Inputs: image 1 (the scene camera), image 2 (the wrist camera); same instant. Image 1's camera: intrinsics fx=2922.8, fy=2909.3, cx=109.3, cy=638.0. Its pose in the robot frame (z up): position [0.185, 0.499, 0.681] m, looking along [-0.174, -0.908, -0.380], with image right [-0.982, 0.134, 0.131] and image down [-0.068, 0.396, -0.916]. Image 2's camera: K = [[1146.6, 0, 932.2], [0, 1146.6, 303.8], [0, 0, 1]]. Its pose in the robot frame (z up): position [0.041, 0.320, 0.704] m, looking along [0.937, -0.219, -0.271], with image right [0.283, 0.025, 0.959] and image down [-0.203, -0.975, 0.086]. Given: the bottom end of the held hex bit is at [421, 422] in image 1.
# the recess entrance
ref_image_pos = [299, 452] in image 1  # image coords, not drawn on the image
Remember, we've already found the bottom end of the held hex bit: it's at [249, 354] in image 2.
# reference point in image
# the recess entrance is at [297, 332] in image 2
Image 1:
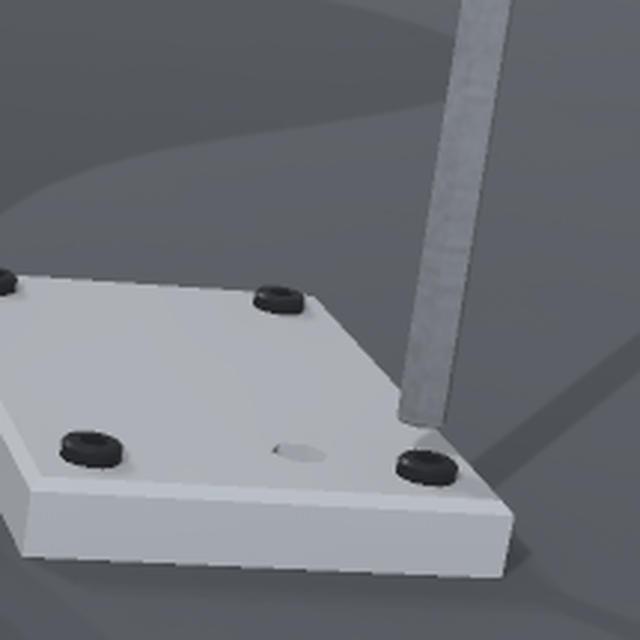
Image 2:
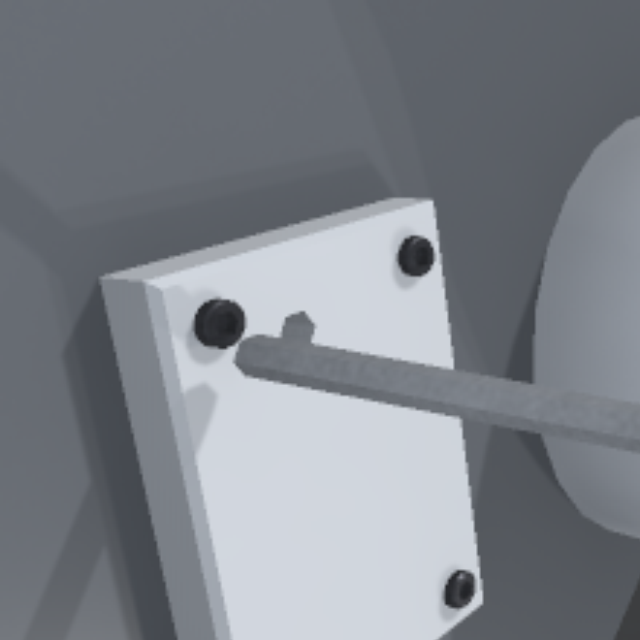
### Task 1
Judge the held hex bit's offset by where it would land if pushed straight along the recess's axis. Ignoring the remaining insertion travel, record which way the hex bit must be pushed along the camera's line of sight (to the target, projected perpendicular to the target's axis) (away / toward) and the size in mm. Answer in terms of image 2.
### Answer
Away, 8.7 mm
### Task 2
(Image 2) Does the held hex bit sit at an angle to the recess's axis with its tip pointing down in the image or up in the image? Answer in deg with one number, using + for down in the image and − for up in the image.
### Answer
-3
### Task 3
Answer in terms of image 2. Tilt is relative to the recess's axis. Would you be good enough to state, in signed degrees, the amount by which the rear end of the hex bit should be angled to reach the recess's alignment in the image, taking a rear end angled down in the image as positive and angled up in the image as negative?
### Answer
-3°
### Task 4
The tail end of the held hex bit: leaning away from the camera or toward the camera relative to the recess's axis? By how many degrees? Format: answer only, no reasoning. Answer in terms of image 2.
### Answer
away, 1°
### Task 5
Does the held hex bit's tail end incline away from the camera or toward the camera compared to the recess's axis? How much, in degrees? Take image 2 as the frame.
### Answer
away, 1°
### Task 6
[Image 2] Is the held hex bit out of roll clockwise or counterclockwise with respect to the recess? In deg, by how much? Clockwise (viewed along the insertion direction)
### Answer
0°
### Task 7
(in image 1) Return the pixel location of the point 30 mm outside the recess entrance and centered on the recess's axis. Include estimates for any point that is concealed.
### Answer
[363, 70]
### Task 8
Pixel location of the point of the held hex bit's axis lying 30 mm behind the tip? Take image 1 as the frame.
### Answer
[483, 34]
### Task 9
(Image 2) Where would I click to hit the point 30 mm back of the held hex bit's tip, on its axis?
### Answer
[524, 406]
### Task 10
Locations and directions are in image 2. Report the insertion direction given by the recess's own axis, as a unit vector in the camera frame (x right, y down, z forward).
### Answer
[-0.96, -0.09, 0.27]
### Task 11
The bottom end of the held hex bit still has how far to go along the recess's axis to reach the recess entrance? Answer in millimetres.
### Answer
3.4 mm
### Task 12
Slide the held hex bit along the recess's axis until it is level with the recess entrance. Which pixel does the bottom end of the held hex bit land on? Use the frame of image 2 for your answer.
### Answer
[221, 351]
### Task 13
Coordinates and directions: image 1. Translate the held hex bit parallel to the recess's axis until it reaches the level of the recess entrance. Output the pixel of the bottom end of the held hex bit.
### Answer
[413, 463]
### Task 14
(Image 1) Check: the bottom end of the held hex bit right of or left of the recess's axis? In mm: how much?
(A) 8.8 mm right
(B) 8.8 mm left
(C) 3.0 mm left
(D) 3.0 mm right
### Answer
A
